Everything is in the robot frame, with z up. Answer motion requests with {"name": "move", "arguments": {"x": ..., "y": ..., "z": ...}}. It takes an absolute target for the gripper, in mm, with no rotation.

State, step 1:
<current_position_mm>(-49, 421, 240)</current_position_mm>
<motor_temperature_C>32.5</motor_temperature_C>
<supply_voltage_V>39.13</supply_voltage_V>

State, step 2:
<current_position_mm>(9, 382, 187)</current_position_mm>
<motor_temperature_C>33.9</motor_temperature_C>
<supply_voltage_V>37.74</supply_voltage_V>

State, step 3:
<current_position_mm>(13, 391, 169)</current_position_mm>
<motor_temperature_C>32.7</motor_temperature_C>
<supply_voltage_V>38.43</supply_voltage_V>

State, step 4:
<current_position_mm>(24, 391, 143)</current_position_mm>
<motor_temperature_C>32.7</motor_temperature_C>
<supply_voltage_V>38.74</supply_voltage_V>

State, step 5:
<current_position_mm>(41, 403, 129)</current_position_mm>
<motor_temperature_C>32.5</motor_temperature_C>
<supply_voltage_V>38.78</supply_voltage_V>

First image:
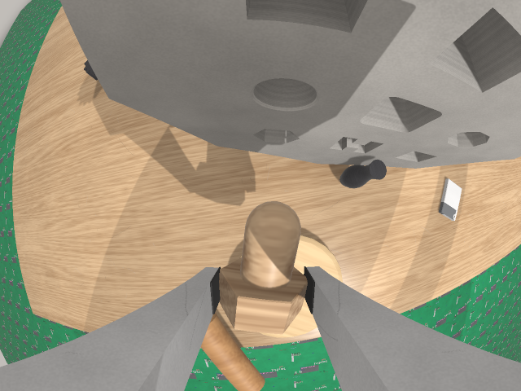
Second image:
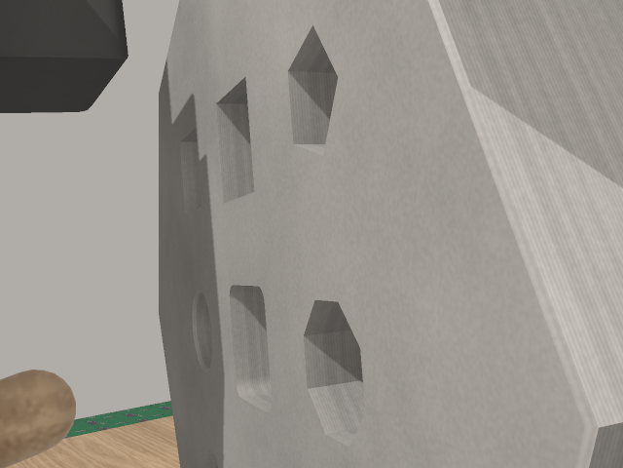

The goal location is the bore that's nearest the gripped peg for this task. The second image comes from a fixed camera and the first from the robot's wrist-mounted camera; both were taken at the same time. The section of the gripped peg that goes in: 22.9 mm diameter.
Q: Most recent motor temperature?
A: 32.5 C
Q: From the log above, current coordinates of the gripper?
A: (41, 403, 129)
